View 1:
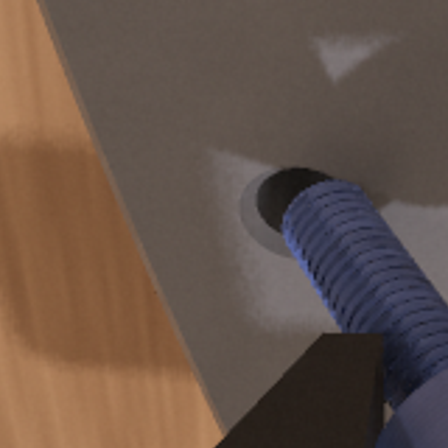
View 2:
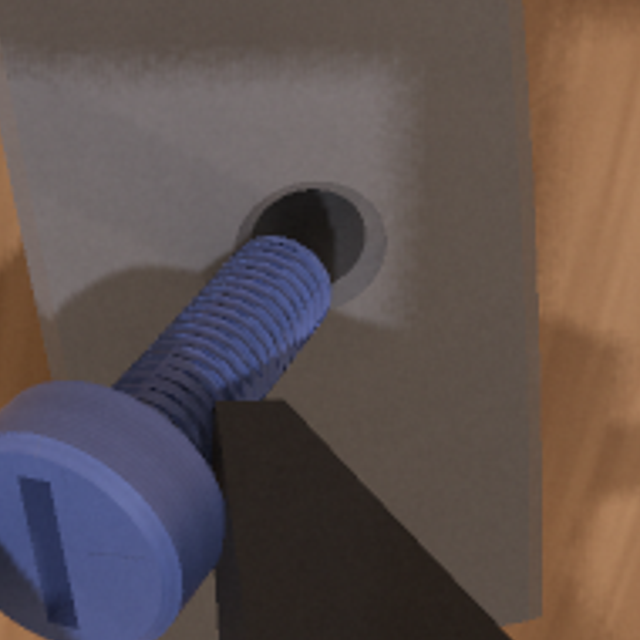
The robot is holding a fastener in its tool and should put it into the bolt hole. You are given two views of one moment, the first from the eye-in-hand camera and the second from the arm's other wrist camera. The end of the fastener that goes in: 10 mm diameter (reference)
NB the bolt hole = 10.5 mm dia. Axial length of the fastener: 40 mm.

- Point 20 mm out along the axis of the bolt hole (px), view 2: (343, 376)
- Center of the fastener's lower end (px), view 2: (282, 283)

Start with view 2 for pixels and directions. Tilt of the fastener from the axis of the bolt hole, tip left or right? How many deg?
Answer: Right, 27.9°

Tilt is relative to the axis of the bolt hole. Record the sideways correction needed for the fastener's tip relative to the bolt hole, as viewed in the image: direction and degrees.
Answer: Left, 27.9°
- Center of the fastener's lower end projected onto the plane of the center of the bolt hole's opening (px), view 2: (279, 269)

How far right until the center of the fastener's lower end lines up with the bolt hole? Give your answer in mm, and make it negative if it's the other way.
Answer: 3.1

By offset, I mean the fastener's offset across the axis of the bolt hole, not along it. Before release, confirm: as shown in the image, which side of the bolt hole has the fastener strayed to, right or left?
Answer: Left
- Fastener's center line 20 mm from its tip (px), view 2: (182, 402)
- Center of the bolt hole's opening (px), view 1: (302, 214)
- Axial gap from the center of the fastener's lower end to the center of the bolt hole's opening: 2.3 mm
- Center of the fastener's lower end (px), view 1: (323, 215)
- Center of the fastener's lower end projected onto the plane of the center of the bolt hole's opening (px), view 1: (325, 201)
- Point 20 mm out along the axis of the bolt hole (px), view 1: (278, 351)
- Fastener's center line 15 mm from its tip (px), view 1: (384, 305)
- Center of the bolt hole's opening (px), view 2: (310, 249)

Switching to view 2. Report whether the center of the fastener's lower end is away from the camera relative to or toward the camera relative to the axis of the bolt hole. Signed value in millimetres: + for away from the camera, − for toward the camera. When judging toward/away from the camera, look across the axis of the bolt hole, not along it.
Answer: 1.3

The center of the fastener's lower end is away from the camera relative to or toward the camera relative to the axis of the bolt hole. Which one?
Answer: Away
